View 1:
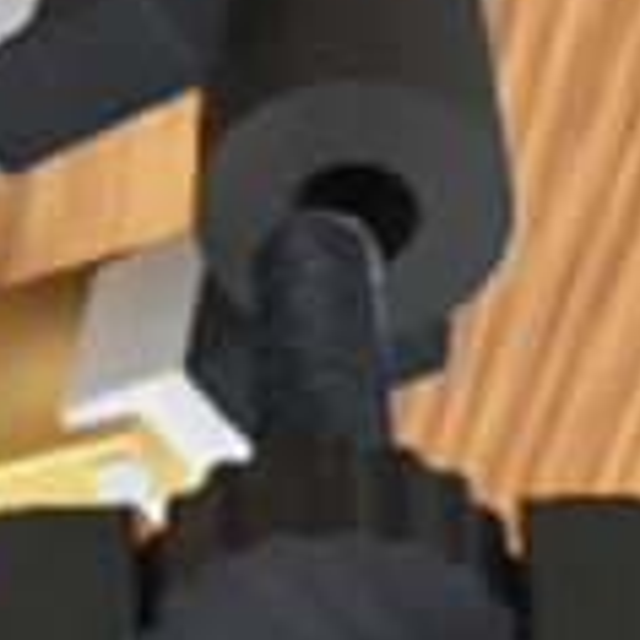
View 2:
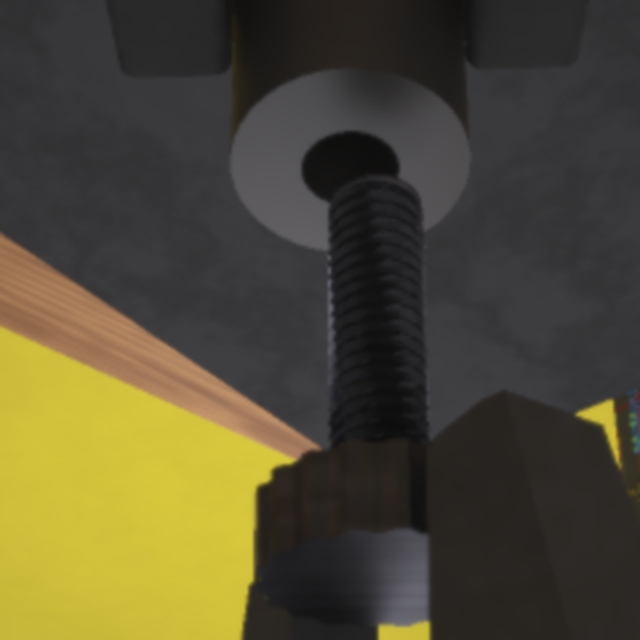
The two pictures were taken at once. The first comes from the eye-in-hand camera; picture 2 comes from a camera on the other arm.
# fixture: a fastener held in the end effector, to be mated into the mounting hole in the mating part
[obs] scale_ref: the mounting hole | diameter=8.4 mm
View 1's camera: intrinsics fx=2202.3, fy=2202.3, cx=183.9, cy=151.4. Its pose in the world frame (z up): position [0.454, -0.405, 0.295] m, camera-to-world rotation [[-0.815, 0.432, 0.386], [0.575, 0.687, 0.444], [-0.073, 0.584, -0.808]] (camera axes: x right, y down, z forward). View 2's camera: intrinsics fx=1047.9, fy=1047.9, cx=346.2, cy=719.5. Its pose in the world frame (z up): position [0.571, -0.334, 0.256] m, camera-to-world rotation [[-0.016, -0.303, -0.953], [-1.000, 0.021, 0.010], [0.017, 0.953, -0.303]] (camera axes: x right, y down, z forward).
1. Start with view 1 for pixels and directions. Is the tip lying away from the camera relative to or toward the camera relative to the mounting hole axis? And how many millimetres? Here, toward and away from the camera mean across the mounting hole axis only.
Toward, 0.8 mm
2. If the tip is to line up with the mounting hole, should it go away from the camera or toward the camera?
Away
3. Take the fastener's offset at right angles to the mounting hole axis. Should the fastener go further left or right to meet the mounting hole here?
right
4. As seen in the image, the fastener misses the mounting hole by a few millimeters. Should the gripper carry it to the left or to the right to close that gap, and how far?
To the right, 2.5 mm
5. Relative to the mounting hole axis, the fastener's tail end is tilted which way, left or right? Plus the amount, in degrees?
0°
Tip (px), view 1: (314,258)
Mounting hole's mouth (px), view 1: (353,217)
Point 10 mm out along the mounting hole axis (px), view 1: (358,317)
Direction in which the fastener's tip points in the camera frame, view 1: [0.03, -0.57, 0.82]
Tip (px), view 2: (375,207)
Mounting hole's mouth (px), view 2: (350,170)
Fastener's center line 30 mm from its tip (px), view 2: (381,545)
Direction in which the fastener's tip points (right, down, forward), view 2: [-0.01, -0.97, 0.25]
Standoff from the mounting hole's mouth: 5.3 mm
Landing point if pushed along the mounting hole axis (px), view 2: (374,154)
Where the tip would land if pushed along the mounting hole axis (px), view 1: (313,207)
